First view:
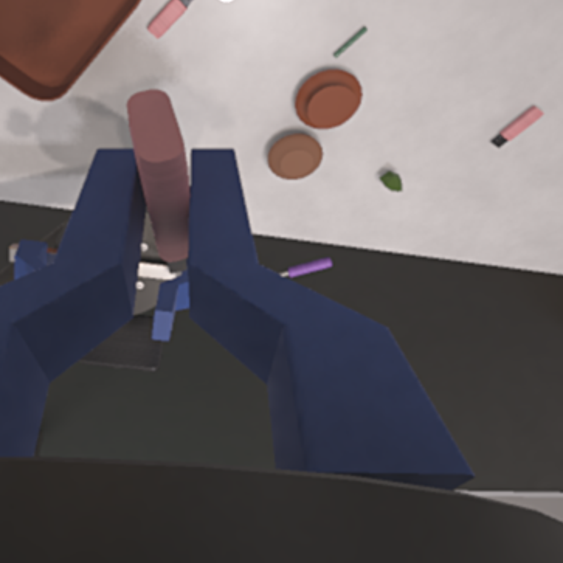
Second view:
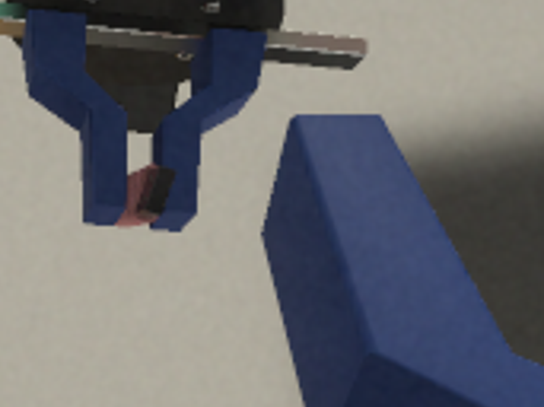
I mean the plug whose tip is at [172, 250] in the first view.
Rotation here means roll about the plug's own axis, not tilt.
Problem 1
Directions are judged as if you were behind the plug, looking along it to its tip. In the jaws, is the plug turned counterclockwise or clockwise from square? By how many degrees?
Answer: 16 degrees counterclockwise
